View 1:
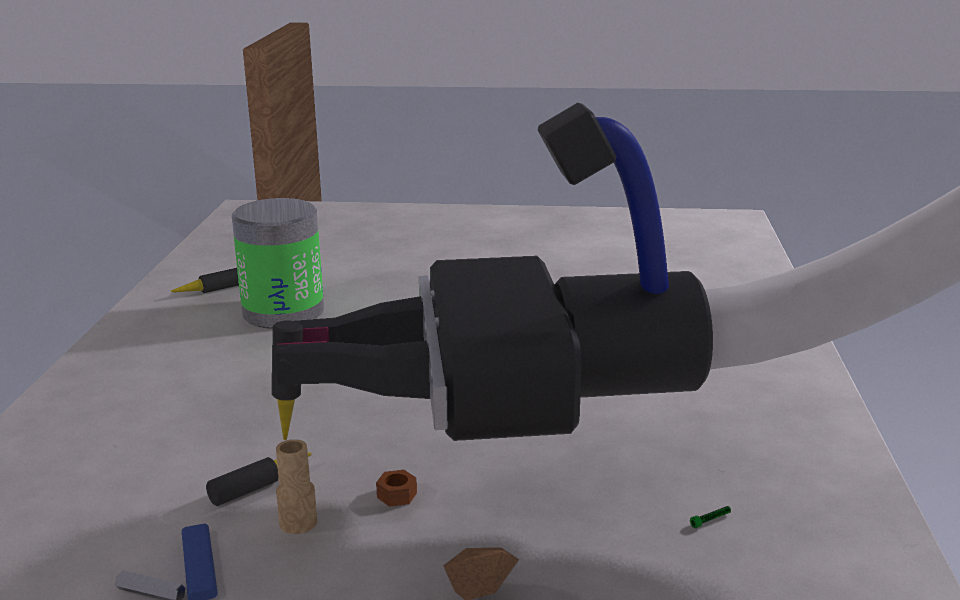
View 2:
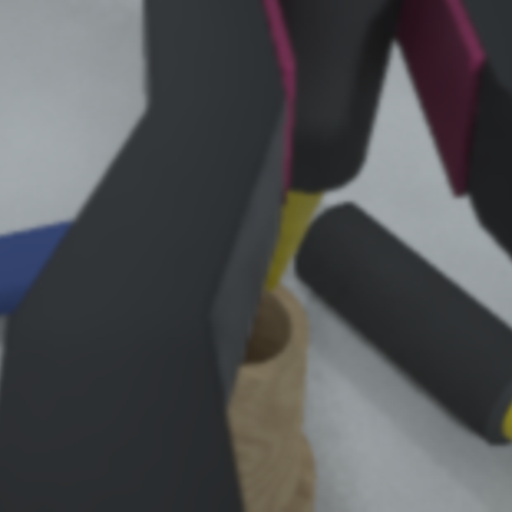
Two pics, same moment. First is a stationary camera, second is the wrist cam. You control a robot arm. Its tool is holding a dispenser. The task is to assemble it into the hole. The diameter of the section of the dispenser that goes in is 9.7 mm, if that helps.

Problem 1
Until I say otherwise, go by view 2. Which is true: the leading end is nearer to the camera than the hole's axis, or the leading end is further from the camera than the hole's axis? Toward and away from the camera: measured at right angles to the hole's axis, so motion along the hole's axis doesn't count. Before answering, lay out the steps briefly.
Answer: View 2: leading end at [269, 283], hole at [240, 322]
View 1: leading end at [285, 439], hole at [291, 447]
Let g be the gap along the axis, d the offset away from view 2's camera, and s the offset to the right in view 2
s ≈ 3.2 mm
In view 2 it looks 4.7 mm out along the axis: 0.64 g + 0.77 d - 0.01 s = 4.7
In view 1 it looks -2.8 mm across the axis (right is positive): -0.95 d + 0.31 s = -2.8
Solving: g = 2.6 mm, d = 4.0 mm
=> Further

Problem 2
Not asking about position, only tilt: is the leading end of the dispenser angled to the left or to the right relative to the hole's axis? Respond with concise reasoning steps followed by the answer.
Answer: Leading end at [269, 283]
30 mm back along its center line: [304, 110]
If it were straight, that would be at [278, 90]
The difference has a component of 26.3 px to the right
At about 9.49 px/mm, that's 26.3 / 9.49 = 2.8 mm
Its top leans asin(2.8 / 30) = 5° that way, so its leading end points to the left
=> Left

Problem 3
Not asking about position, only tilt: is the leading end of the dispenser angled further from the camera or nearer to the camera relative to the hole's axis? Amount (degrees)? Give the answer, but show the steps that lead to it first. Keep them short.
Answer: Leading end at [269, 283]
30 mm back along its center line: [304, 110]
If it were straight, that would be at [278, 90]
The difference has a component of 15.5 px nearer to the camera
At about 6.44 px/mm, that's 15.5 / 6.44 = 2.4 mm
Its top leans asin(2.4 / 30) = 5° that way, so its leading end points further from the camera
=> Further, 5°

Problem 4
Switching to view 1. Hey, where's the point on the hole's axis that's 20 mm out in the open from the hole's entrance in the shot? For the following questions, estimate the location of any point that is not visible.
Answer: [288, 412]

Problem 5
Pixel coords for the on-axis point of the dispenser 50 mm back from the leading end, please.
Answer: [287, 347]

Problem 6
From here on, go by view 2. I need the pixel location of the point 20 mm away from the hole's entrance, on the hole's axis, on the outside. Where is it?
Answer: [244, 199]

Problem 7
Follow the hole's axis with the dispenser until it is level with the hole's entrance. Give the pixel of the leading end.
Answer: [268, 299]

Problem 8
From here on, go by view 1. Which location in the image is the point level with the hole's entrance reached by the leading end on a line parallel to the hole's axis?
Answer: [285, 443]
